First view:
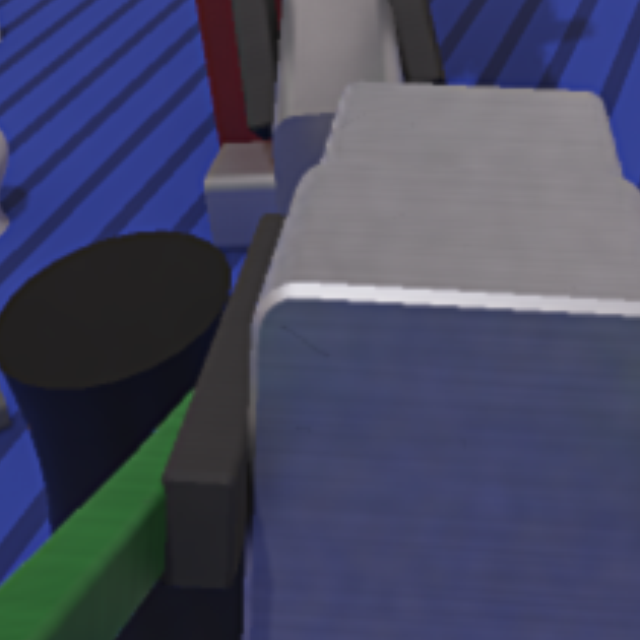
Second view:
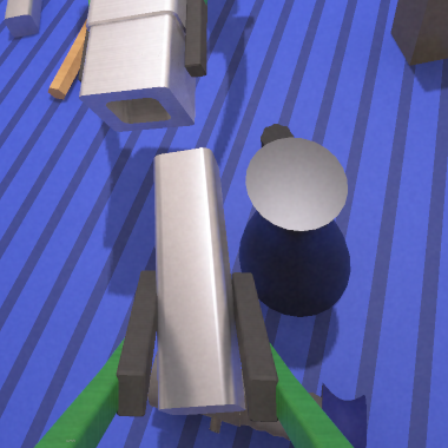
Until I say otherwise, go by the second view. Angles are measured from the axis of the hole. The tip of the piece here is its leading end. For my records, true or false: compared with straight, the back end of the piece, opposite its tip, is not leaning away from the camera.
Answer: True

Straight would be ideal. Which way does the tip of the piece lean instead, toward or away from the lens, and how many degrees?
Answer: Away from the lens, 8.2°

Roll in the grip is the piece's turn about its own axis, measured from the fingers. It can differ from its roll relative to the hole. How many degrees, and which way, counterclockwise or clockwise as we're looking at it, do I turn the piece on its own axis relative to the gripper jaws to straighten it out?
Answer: 12.1 degrees clockwise

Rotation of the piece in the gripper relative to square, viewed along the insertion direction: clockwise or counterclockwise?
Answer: Counterclockwise

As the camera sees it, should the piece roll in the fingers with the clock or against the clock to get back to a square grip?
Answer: with the clock

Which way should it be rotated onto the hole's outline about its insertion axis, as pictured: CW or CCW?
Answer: CCW

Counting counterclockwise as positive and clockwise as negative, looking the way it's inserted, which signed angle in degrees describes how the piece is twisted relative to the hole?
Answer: -4.7°

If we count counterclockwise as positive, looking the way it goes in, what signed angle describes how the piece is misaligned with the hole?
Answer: -4.7°

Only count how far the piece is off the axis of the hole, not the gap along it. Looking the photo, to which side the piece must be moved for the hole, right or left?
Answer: Left

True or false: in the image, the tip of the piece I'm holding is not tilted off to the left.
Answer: False

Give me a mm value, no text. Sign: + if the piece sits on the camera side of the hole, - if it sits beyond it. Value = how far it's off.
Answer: 3

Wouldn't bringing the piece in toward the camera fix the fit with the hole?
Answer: No

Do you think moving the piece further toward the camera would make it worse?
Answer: Yes
